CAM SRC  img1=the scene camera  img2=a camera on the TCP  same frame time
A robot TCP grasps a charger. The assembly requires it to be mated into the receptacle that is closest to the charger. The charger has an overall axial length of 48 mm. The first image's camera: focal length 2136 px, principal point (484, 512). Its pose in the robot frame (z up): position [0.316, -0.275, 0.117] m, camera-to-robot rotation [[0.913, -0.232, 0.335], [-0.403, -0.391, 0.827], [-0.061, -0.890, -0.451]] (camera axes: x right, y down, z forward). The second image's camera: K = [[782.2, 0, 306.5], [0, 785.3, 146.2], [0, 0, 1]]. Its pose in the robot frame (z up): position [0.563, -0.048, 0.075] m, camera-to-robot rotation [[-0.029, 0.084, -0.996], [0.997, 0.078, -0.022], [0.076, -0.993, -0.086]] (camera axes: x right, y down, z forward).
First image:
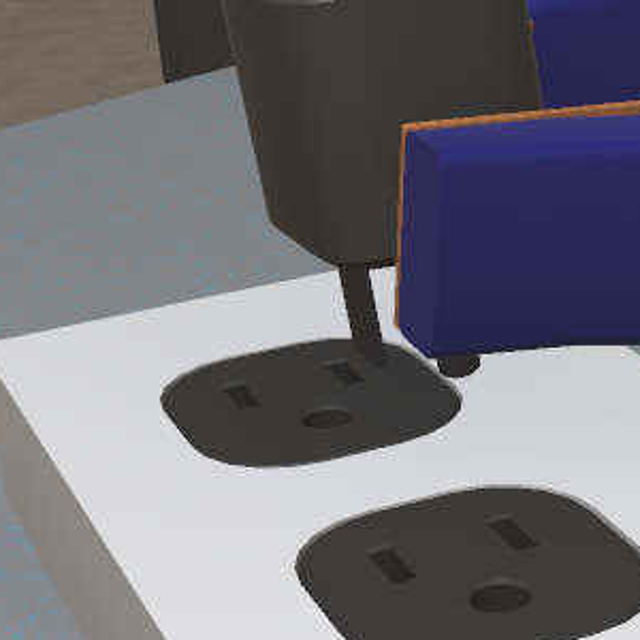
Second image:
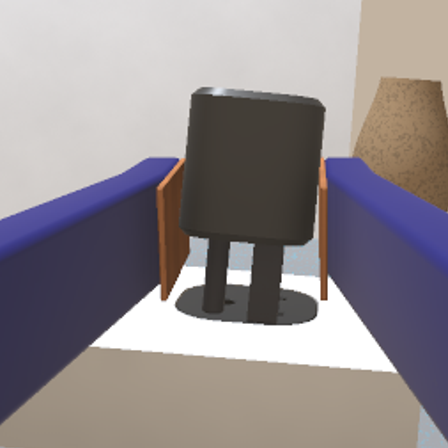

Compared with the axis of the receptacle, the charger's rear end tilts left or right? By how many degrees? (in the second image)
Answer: 1.5° right
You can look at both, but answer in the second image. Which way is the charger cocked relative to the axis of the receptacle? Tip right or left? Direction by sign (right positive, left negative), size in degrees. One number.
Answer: -1.5
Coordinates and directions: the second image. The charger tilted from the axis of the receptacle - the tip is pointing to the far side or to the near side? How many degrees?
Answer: 5.6° to the near side
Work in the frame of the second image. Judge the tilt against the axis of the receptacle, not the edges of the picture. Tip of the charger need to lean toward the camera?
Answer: No
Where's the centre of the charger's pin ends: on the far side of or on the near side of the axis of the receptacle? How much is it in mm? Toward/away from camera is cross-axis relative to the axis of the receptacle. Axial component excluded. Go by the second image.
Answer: 15.6 mm to the near side
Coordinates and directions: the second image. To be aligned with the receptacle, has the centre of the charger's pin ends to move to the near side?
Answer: No
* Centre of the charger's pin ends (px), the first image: (438, 354)
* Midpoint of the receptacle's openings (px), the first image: (309, 398)
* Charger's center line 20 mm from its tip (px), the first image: (408, 190)
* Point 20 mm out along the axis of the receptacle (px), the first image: (291, 229)
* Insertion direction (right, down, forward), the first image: [0.06, 0.89, 0.45]
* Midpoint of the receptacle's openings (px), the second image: (248, 302)
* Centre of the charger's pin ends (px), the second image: (239, 314)
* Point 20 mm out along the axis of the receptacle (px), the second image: (254, 219)
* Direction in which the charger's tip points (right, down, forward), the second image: [-0.10, 1.00, -0.01]
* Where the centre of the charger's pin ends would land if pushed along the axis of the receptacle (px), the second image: (238, 323)
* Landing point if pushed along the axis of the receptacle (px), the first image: (439, 370)
